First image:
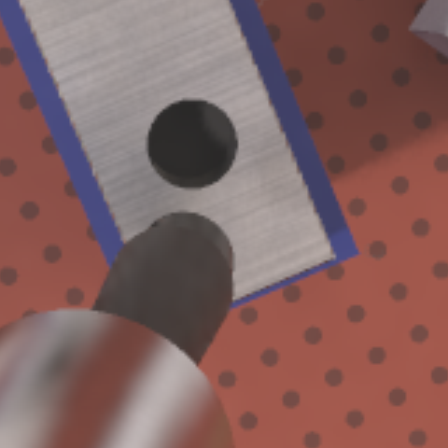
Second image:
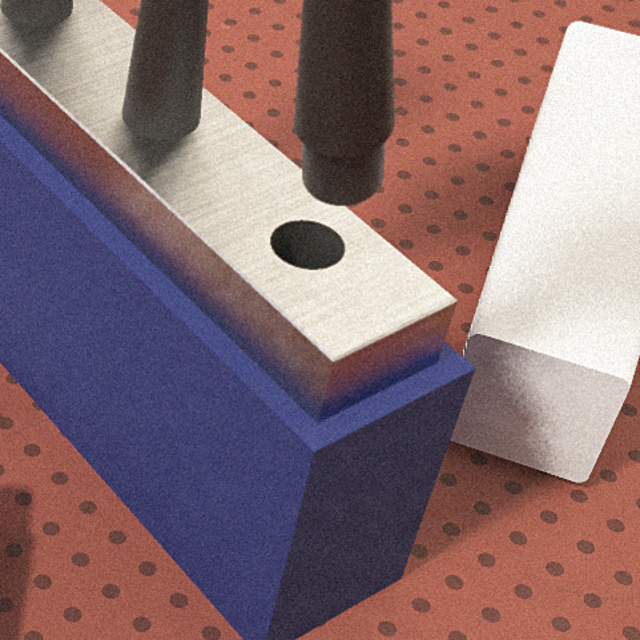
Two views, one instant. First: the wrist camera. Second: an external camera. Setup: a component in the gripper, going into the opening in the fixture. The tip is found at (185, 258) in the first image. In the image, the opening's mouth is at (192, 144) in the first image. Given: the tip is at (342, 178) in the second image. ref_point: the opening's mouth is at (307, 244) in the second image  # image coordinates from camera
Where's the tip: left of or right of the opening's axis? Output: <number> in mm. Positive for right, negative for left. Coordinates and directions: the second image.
2.8

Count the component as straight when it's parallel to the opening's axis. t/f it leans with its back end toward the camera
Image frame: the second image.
true

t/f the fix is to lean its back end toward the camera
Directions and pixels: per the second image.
false

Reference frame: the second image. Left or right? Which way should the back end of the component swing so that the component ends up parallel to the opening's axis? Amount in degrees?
Right, 8.0°

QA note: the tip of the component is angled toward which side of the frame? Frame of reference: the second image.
Right

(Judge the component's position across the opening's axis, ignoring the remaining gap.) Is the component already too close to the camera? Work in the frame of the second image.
Yes

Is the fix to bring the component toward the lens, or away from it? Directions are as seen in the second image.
Away from the lens, 10.2 mm.
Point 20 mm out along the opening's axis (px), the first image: (202, 164)
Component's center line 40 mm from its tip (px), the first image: (118, 387)
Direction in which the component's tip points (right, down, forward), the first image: [0.13, -0.17, 0.98]
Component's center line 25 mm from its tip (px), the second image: (346, 39)
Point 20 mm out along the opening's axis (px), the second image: (330, 139)
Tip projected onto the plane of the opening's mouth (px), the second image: (316, 292)
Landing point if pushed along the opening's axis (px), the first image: (176, 225)

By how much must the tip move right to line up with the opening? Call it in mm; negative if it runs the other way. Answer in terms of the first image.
2.0
